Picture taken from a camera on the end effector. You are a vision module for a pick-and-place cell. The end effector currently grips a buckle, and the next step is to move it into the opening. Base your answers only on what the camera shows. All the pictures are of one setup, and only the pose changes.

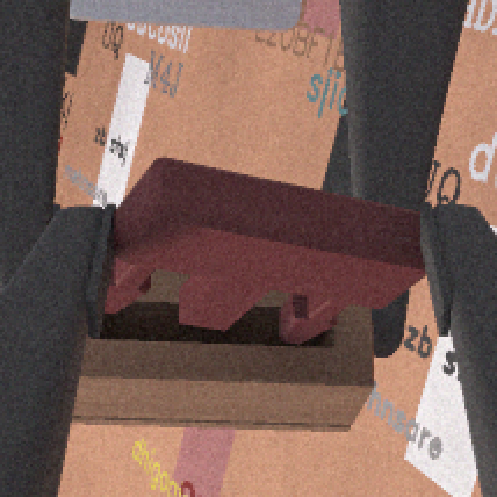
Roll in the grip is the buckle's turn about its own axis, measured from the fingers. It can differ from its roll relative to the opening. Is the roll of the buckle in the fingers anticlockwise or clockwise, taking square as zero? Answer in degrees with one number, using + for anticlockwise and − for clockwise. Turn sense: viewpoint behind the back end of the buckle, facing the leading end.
+1
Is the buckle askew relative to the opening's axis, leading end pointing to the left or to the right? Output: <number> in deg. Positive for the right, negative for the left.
-18
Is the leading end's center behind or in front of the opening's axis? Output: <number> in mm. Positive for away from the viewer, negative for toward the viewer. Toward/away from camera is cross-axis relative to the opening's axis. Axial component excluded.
-1
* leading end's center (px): (200, 310)
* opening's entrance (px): (212, 323)

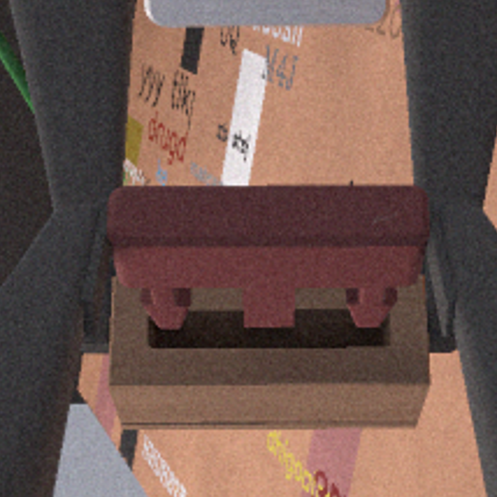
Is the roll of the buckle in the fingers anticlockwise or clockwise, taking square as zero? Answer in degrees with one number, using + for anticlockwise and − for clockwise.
0
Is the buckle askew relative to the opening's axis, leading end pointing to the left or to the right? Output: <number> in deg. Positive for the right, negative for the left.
0
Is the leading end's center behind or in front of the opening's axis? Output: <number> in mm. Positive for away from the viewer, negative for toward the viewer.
0
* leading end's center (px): (268, 310)
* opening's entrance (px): (268, 328)

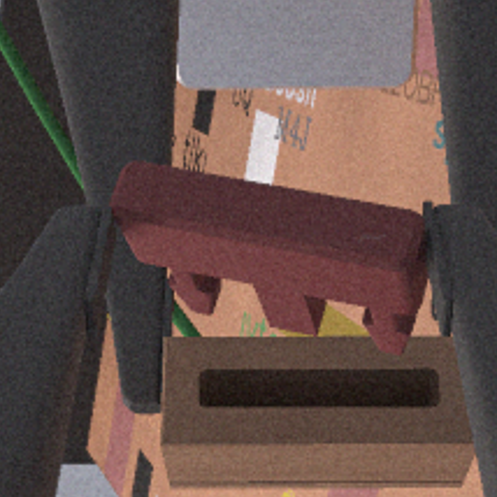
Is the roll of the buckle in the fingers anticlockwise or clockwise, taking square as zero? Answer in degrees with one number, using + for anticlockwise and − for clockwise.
-16
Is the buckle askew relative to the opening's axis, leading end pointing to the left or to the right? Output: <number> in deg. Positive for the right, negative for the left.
+9
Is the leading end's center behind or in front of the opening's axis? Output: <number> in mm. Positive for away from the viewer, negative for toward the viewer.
+5
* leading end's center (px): (298, 316)
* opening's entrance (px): (319, 388)

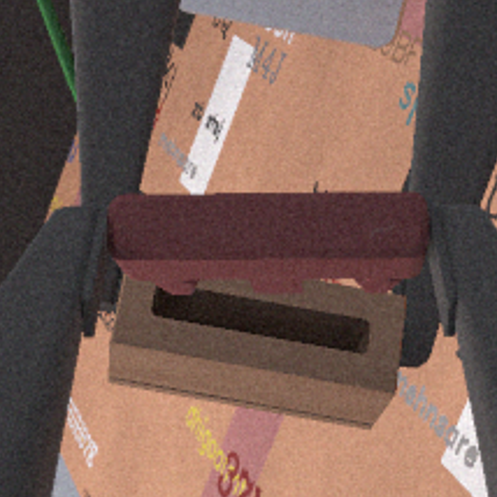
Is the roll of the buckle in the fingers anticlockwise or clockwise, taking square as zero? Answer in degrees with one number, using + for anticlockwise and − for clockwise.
0
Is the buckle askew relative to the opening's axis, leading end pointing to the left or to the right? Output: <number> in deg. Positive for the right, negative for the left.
+6
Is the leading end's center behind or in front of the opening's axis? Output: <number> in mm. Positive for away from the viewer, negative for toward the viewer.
-3
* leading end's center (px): (279, 276)
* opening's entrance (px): (261, 317)

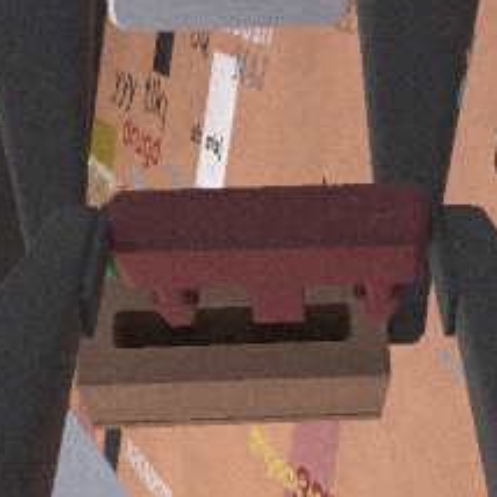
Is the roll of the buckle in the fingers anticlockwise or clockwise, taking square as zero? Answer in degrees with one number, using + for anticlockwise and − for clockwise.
0
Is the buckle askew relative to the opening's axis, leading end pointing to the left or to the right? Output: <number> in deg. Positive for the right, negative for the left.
+3
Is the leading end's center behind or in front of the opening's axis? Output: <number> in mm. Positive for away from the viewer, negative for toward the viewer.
-1
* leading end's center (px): (279, 305)
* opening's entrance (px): (232, 325)

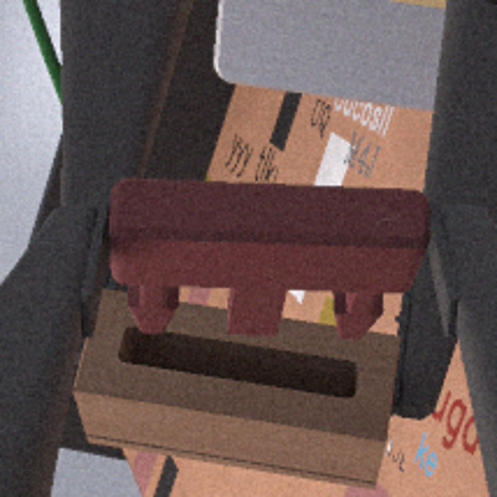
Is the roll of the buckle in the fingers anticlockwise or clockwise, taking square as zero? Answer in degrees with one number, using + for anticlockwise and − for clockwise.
0
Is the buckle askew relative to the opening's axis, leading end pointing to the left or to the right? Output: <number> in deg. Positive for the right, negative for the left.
-4
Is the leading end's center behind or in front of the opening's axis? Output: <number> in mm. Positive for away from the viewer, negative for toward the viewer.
+1
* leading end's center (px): (252, 319)
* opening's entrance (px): (238, 361)

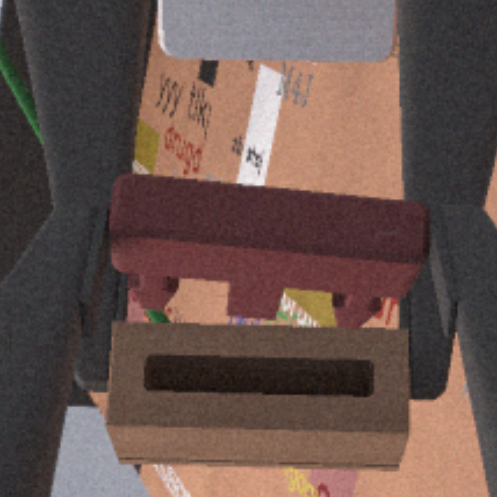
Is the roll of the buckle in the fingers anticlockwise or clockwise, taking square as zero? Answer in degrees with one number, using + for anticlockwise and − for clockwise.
-4
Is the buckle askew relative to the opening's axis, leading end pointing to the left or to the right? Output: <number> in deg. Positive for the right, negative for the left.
-5
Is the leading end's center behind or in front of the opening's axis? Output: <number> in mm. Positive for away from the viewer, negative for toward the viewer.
+4
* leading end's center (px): (251, 301)
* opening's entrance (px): (259, 375)
